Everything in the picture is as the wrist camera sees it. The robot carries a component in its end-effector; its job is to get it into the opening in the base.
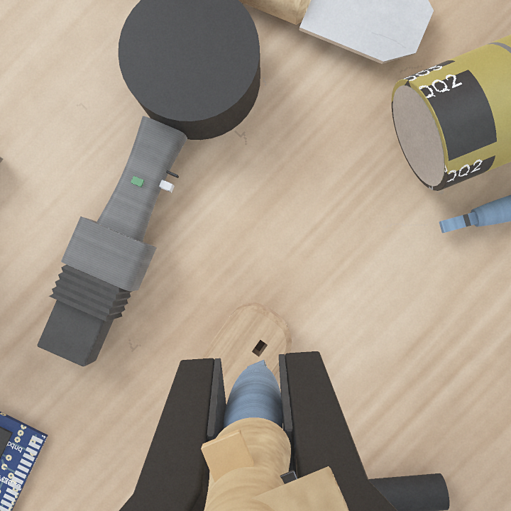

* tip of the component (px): [257, 367]
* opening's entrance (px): [259, 348]
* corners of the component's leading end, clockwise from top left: [247, 366], [264, 359], [267, 368], [251, 375]
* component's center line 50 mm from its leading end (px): [250, 454]
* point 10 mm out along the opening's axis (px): [259, 353]
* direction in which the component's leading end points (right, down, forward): [0.02, 0.02, 1.00]
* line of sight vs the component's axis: 10°
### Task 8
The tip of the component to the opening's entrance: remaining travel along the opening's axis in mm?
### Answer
Hard to tell when looking along the axis: about 32 to 48 mm. A look from the side would help.
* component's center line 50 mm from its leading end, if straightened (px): [250, 454]
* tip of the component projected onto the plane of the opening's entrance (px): [259, 341]
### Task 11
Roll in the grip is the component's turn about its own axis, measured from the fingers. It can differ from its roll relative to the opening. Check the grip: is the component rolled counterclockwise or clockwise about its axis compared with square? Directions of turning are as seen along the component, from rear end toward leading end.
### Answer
counterclockwise
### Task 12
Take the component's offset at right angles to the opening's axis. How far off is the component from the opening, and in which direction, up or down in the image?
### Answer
1.9 mm up
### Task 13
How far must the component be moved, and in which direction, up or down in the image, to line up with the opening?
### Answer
1.9 mm down
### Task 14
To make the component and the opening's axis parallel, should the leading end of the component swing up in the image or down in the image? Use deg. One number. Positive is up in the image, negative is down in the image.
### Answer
0
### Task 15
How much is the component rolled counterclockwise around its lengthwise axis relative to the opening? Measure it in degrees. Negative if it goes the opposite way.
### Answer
-32
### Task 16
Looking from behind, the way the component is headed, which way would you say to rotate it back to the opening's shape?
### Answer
Counterclockwise.
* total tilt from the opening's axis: 0°
